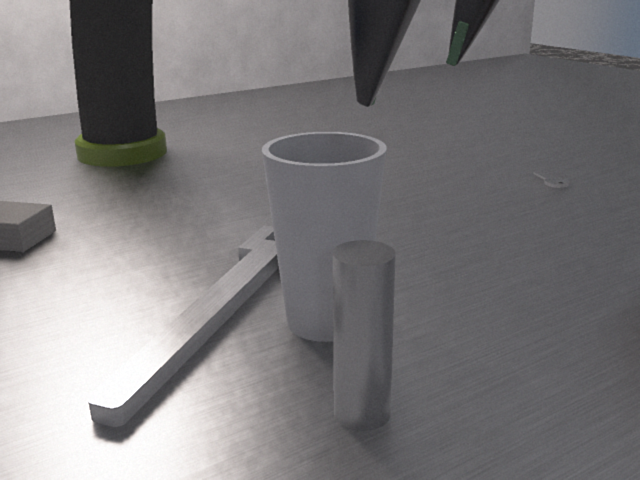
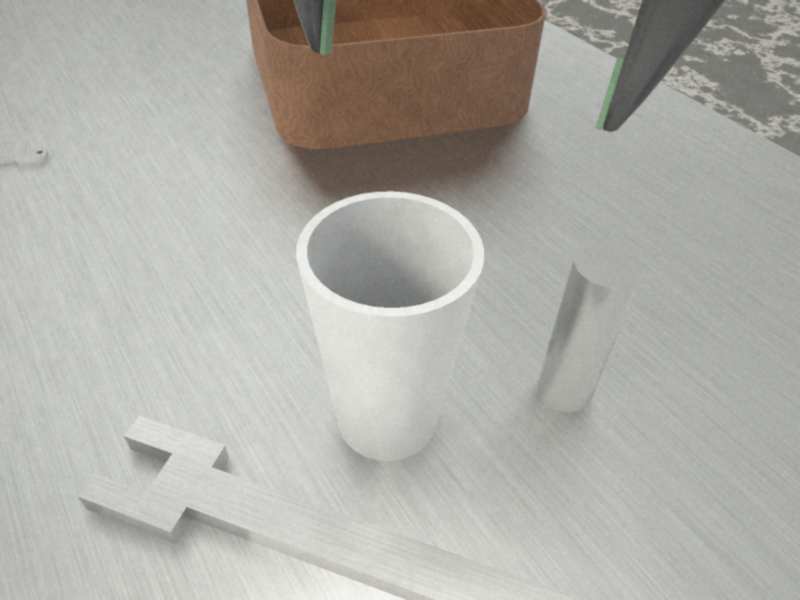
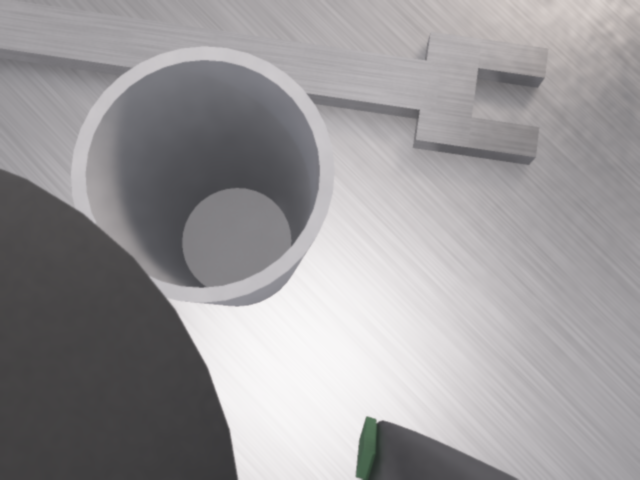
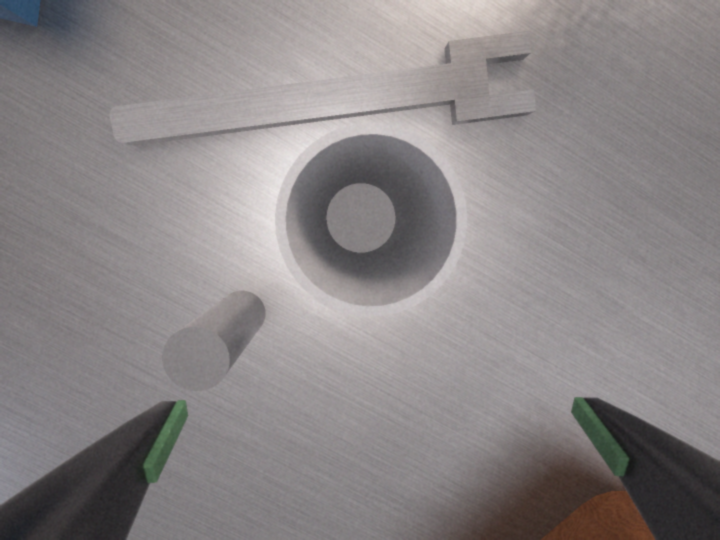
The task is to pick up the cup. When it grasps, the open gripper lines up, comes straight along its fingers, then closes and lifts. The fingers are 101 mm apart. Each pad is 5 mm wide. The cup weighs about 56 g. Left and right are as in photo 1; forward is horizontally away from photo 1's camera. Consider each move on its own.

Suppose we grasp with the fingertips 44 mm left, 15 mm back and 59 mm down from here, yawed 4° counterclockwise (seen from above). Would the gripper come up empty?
Yes.

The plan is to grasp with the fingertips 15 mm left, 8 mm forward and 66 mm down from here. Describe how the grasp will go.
It slips out as the fingers close.

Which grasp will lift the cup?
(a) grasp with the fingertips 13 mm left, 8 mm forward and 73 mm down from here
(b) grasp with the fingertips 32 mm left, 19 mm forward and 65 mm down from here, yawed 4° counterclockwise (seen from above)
(b)

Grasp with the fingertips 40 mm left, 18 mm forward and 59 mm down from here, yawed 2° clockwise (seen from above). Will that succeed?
Yes.

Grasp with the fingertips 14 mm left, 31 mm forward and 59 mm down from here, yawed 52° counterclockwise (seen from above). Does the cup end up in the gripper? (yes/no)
no

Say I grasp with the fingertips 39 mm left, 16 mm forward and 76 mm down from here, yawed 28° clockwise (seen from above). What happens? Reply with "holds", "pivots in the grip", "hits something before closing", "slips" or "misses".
holds

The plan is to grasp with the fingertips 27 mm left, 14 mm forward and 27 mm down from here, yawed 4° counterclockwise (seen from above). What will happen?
The fingers miss it, and close on air.

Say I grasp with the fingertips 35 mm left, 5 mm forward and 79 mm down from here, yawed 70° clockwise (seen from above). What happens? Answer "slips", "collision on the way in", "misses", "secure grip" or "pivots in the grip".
slips

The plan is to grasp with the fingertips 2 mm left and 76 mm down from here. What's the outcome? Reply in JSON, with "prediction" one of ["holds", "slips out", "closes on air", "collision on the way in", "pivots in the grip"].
{"prediction": "collision on the way in"}

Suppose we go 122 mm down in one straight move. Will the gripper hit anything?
Yes.

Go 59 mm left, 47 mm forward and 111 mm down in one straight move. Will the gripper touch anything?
Yes
